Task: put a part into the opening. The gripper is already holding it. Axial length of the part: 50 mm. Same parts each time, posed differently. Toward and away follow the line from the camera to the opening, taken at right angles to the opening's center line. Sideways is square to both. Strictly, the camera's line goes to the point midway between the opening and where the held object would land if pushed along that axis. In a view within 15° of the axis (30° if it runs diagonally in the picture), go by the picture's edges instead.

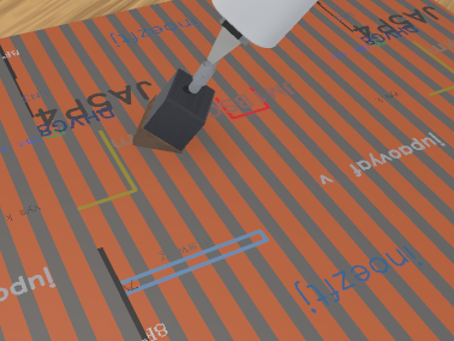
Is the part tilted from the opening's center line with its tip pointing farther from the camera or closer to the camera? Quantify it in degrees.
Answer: Closer, 8°

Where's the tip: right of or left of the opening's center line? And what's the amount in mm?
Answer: Right, 3.2 mm

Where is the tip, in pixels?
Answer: (192, 90)

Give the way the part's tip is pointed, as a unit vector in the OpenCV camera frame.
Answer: [-0.50, 0.72, 0.48]

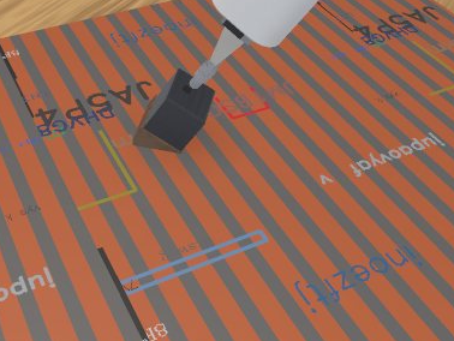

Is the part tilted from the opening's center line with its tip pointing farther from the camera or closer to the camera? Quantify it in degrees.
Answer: Farther, 1°

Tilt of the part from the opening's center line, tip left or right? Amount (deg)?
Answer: Left, 3°

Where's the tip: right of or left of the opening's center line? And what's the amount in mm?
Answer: Right, 1.4 mm

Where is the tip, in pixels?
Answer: (193, 85)

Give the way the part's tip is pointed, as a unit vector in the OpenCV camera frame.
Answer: [-0.54, 0.59, 0.61]
